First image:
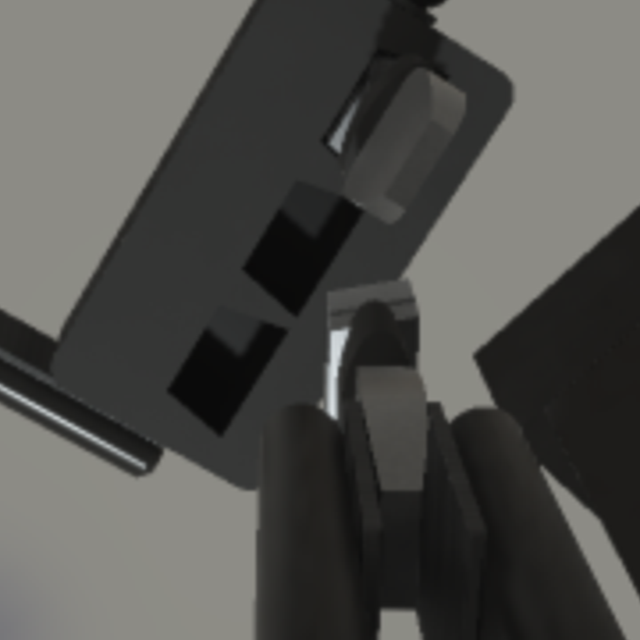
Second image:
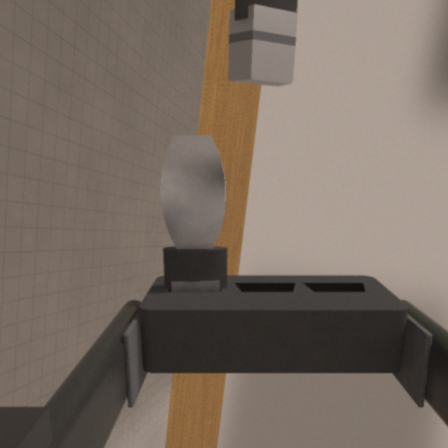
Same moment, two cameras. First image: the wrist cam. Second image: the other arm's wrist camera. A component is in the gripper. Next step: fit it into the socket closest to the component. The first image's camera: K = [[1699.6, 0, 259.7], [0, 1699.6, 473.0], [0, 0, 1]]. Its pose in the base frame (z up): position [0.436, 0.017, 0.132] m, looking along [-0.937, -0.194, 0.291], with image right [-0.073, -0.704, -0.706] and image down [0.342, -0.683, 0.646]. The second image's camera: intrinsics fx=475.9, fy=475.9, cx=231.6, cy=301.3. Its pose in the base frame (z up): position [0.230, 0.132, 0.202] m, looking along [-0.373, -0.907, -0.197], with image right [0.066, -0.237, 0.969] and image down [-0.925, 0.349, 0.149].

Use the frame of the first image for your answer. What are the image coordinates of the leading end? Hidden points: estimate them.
(364, 351)
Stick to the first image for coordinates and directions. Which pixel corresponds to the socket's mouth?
(300, 243)
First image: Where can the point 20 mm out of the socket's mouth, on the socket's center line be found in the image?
(308, 272)
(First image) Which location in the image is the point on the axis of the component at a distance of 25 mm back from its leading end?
(375, 415)
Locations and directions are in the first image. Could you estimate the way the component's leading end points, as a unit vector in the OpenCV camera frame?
[0.01, -0.34, 0.94]
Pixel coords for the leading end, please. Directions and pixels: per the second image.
(263, 82)
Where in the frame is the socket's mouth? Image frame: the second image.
(266, 287)
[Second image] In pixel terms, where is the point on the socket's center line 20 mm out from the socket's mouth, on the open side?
(267, 226)
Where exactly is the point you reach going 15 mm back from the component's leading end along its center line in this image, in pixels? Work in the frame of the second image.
(265, 25)
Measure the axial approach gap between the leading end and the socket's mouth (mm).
62.0
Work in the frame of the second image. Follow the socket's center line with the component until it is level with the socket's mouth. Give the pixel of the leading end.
(259, 284)
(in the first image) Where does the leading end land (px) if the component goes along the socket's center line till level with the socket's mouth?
(327, 245)
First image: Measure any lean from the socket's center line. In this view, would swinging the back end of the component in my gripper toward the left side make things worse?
Yes
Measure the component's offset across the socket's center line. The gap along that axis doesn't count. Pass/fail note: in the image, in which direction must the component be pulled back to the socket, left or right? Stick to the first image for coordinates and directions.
Left
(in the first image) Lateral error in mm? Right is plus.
4.2 mm
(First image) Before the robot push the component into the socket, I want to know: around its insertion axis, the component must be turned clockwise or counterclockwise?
Clockwise
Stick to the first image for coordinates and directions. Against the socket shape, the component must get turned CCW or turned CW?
CW
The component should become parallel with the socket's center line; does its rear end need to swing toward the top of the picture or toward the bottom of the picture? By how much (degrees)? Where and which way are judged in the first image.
1 deg up
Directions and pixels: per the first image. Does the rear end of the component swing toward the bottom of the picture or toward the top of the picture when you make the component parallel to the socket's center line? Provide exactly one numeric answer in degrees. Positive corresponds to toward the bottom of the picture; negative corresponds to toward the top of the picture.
-1
